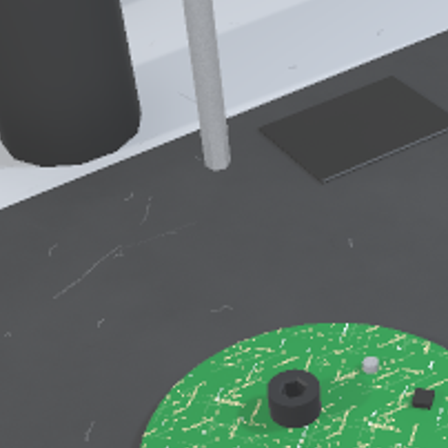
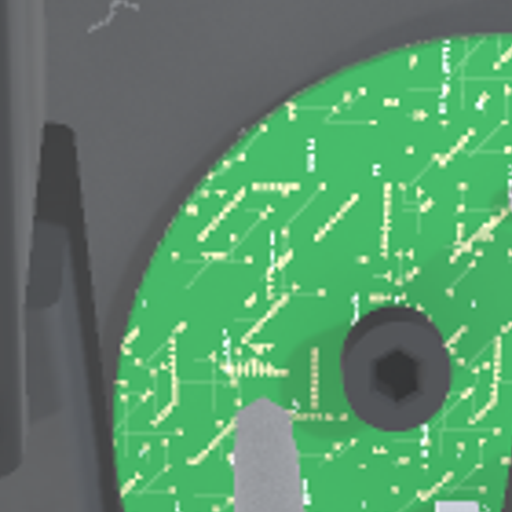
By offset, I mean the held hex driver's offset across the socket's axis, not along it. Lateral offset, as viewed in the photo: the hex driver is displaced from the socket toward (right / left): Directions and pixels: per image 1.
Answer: Left
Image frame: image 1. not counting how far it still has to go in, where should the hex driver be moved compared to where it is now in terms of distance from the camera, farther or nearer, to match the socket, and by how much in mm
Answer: nearer, 21.4 mm
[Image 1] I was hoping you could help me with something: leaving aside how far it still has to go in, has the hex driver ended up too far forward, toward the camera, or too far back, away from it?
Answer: back
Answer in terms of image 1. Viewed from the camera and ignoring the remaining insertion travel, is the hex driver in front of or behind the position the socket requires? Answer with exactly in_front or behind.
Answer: behind
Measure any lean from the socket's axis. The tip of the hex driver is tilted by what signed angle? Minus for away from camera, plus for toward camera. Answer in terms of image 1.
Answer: -1.5°
